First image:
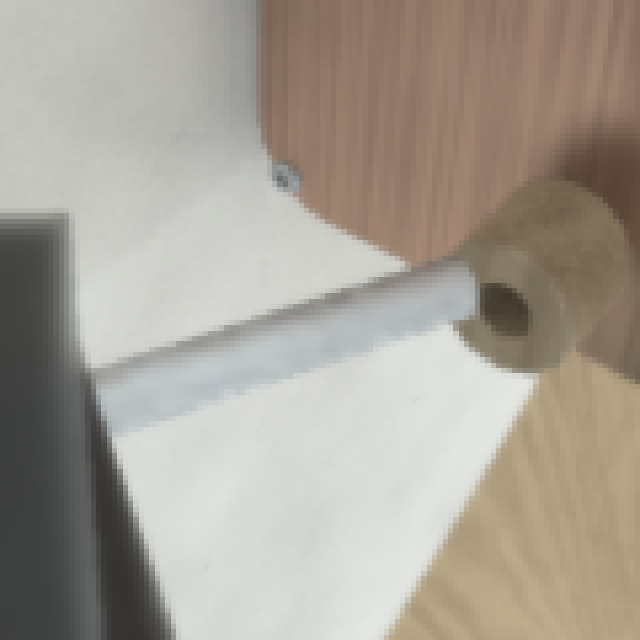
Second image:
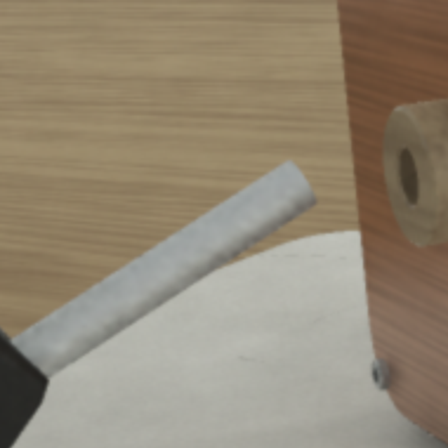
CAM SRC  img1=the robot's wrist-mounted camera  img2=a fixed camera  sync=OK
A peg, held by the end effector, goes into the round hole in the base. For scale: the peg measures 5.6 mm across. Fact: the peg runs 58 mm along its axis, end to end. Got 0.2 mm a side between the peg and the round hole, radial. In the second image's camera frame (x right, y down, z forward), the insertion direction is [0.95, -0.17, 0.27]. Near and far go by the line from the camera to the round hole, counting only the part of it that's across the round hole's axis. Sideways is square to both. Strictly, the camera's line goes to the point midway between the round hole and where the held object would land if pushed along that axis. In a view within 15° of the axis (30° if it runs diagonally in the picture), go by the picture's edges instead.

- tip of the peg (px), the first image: [459, 286]
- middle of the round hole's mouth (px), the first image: [501, 311]
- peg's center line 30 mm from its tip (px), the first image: [140, 391]
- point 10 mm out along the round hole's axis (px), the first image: [444, 369]
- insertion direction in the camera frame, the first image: [0.68, -0.57, 0.47]
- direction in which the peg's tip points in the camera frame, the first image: [0.92, -0.31, 0.25]
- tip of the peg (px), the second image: [302, 182]
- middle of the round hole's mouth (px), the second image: [406, 177]
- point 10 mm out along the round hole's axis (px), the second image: [316, 191]
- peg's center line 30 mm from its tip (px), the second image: [66, 335]
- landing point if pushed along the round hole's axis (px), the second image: [378, 169]
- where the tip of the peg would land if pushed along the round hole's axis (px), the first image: [510, 237]

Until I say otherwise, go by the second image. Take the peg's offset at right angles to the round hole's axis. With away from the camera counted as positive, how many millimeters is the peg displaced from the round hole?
8.7 mm

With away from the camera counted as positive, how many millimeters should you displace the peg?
-8.7 mm

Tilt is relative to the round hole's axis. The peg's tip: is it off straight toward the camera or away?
Toward, by 7°.

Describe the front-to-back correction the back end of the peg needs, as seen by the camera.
Leaning toward the camera

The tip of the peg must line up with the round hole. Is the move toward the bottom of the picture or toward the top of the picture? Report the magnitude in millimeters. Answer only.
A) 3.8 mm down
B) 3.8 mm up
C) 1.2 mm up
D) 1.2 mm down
D

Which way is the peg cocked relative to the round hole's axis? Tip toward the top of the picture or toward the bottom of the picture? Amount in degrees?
up, 23°

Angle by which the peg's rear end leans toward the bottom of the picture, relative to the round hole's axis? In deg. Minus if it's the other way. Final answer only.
+23

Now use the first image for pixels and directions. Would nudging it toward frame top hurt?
Yes

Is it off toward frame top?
Yes

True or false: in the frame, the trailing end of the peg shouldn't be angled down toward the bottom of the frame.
False
